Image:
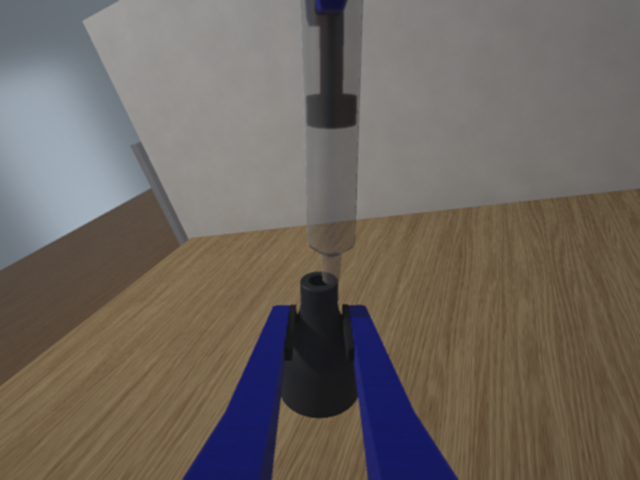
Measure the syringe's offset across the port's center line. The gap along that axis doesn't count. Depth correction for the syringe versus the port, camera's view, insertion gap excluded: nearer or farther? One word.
farther

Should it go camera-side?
No.

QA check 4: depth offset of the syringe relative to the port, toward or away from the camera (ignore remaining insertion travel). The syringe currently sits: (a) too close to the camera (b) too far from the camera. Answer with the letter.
a

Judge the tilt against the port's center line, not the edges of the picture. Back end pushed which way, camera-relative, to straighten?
Away from the camera.

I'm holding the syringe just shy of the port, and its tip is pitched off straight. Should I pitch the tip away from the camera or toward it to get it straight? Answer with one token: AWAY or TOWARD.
TOWARD

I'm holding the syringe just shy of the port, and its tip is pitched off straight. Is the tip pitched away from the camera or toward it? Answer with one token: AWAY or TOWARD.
AWAY

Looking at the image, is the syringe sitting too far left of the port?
No
